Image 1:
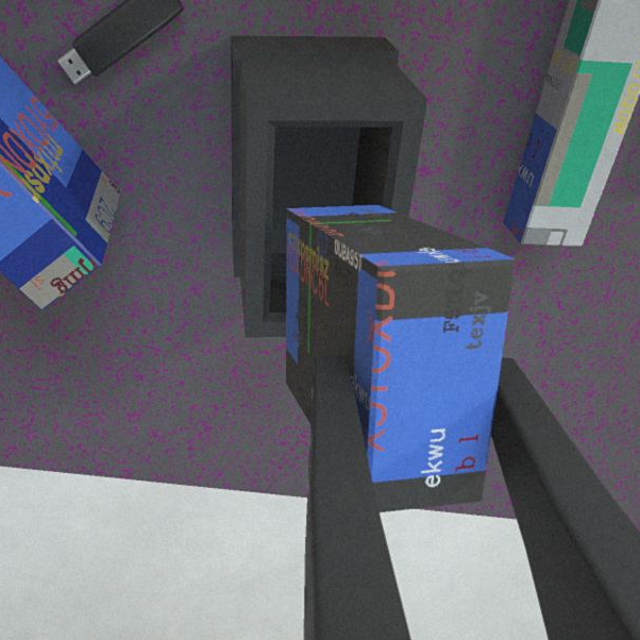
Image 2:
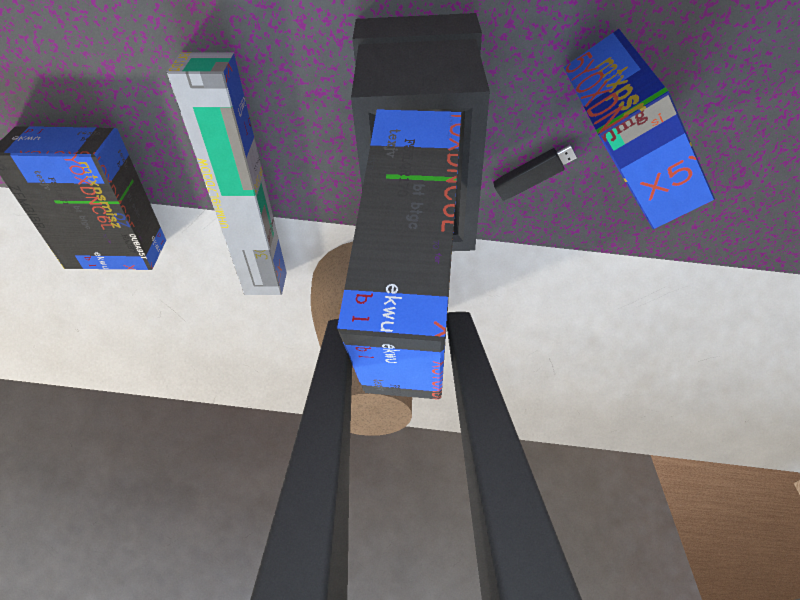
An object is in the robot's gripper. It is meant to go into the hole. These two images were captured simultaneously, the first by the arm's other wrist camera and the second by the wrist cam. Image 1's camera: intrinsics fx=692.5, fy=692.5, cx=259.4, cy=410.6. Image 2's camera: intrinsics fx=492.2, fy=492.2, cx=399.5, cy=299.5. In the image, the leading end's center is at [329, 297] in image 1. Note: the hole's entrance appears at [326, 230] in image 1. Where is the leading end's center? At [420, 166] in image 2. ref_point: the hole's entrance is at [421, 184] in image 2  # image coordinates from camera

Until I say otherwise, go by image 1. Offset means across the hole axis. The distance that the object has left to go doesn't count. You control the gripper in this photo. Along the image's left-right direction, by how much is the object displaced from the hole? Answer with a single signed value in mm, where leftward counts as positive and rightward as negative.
+4.4 mm
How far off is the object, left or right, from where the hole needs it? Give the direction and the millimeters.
4.4 mm left
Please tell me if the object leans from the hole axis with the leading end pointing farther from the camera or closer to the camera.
farther
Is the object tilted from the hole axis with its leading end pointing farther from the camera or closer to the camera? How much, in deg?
farther, 12°
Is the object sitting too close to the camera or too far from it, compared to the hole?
Too far
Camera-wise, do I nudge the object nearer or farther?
nearer
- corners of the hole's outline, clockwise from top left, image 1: [275, 129], [394, 129], [369, 314], [269, 316]
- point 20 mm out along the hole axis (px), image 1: [338, 265]
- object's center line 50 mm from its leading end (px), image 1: [397, 359]
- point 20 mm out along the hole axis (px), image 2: [423, 219]
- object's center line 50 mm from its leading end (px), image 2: [404, 304]
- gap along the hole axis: 10.3 mm
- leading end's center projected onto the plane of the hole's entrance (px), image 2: [419, 149]
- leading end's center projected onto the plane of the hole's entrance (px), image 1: [324, 278]
